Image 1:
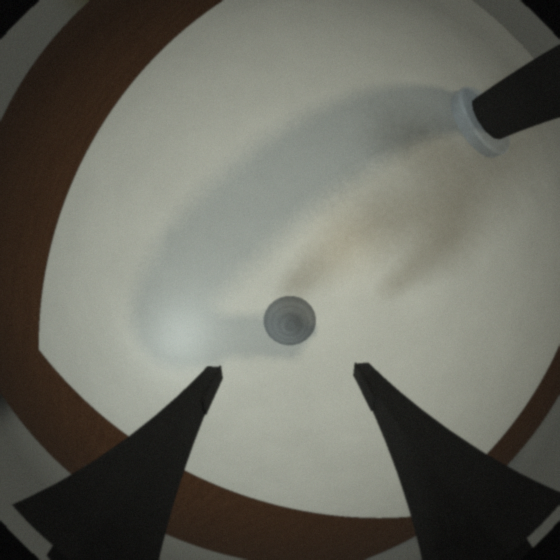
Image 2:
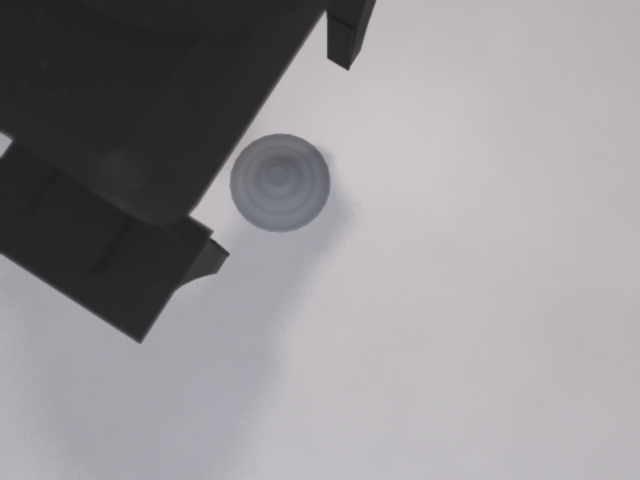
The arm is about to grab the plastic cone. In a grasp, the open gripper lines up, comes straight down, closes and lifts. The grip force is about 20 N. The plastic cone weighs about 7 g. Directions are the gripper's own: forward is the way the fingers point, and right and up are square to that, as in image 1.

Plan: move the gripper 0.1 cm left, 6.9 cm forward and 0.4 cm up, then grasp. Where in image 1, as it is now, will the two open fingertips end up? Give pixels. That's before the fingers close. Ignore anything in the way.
(241, 325) and (330, 323)

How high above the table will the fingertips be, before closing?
0.2 cm

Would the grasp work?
No

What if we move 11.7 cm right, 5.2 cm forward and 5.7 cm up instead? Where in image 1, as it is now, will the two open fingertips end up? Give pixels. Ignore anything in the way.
(389, 261) and (458, 261)

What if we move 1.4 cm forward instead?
(227, 360) and (347, 358)
